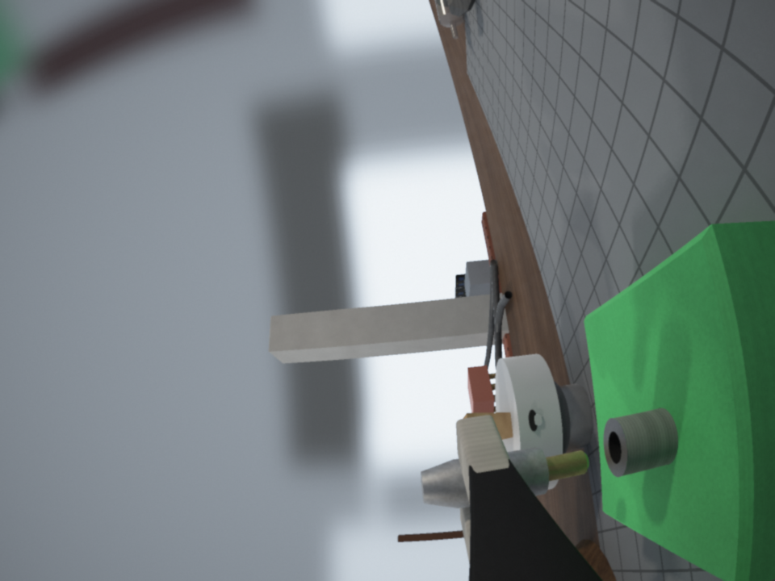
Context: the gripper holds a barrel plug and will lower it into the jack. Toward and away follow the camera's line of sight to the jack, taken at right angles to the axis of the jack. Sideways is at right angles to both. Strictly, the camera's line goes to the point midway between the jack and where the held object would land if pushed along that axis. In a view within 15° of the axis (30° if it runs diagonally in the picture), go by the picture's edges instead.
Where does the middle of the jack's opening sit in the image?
x=614, y=447
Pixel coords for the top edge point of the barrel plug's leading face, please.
x=584, y=453
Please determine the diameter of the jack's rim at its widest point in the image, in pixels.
33 px
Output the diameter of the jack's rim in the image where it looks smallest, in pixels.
13 px
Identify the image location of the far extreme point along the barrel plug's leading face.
x=582, y=462
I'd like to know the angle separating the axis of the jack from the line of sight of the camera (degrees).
67°
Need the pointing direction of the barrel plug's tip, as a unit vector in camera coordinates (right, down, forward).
[1.00, -0.08, 0.00]
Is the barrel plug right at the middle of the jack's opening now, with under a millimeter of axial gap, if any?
Yes
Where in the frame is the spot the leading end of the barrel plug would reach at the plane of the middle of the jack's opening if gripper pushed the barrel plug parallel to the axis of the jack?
x=586, y=461
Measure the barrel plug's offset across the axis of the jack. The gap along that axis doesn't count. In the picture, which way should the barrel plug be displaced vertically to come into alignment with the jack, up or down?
Up
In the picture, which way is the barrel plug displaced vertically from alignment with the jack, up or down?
Down
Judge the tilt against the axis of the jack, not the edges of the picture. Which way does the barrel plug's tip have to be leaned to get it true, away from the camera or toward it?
Toward
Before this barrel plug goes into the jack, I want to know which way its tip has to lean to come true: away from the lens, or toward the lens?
Toward the lens
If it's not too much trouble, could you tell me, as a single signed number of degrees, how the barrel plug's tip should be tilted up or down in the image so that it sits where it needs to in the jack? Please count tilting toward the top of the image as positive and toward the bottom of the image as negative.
-2°
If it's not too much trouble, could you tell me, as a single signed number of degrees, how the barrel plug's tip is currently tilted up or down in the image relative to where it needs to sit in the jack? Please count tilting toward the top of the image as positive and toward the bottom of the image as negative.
+2°
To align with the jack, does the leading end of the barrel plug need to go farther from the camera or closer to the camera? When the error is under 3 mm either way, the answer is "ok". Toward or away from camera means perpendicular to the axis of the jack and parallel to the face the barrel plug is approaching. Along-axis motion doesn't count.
Closer
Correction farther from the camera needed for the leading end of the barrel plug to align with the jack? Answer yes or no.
No
